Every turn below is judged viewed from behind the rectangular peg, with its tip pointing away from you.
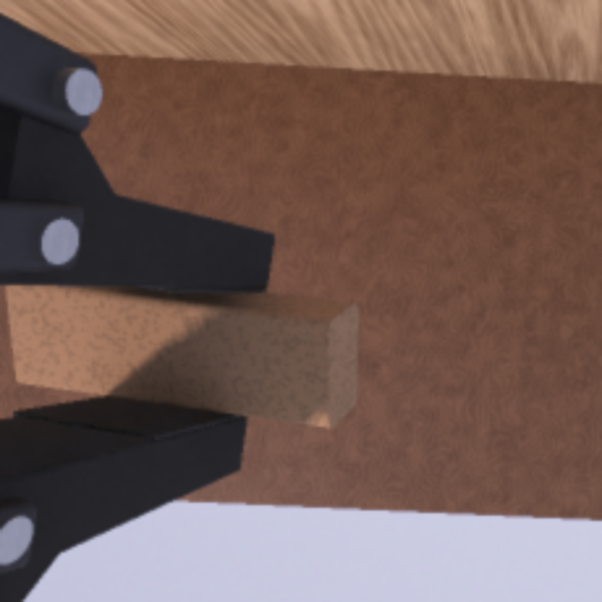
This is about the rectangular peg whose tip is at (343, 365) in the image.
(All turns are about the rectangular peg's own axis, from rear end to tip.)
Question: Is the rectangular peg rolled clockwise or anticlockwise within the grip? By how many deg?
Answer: Clockwise, 17°
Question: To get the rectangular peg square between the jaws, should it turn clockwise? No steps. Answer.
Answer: No
